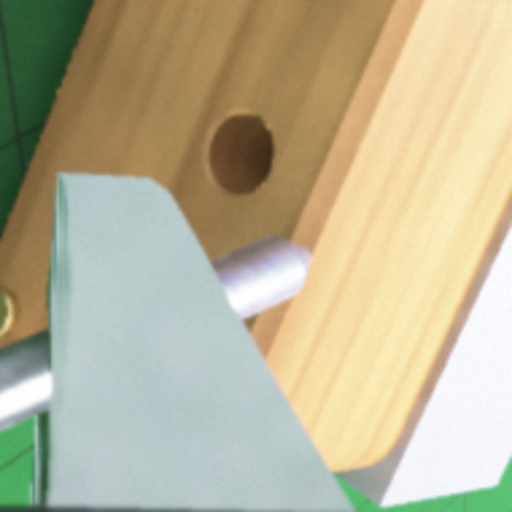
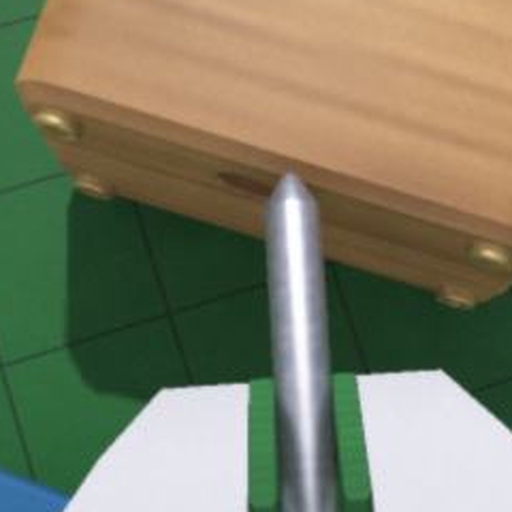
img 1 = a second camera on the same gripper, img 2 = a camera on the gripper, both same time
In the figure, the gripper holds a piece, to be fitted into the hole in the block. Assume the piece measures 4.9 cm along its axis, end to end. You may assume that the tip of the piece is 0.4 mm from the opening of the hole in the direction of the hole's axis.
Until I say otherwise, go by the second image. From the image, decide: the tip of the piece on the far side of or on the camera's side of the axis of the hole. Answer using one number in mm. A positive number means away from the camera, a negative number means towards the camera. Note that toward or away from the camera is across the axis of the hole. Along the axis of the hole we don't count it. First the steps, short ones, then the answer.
The second image: leading end at (289, 175), hole at (248, 187)
The first image: leading end at (304, 255), hole at (238, 153)
Let g be the gap along the axis, d the offset away from the second image's camera, and s the offset to the right in the second image
s ≈ 3.6 mm
In the second image it looks -2.4 mm out along the axis: 0.97 g + 0.24 d = -2.4
In the first image it looks -7.0 mm out along the axis: 0.6 g + 0.73 d + 0.32 s = -7.0
Solving: g = 0.4 mm, d = -11.5 mm
Final answer: -11.5

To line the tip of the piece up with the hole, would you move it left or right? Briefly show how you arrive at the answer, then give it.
Leading end at (289, 175), hole at (248, 187)
Gap along the axis ≈ 0.4 mm
Pushed straight in, it lands at (290, 172)
Its miss has a component of 35.3 px right
Scale that way ≈ 9.75 px/mm
Offset = 35.3 / 9.75 = 3.6 mm
Final answer: Left

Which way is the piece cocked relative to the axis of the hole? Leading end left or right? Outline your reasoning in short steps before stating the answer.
Leading end at (289, 175)
30 mm back along its center line: (309, 481)
If it were straight, that would be at (195, 469)
The difference has a component of 111.5 px right
At about 10.62 px/mm, that's 111.5 / 10.62 = 10.5 mm
Its rear end leans asin(10.5 / 30) = 20° that way, so its leading end points left
Final answer: Left
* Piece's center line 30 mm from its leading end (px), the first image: (36, 373)
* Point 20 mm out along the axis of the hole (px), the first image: (89, 131)
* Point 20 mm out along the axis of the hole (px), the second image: (190, 364)
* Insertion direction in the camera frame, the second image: [0.28, -0.94, 0.20]
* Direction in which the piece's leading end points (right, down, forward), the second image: [-0.08, -0.98, 0.18]
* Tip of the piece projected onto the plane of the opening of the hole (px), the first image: (307, 255)

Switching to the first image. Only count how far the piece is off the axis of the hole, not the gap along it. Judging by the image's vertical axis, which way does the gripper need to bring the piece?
Up

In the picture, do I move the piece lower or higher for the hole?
Move it higher in the picture.
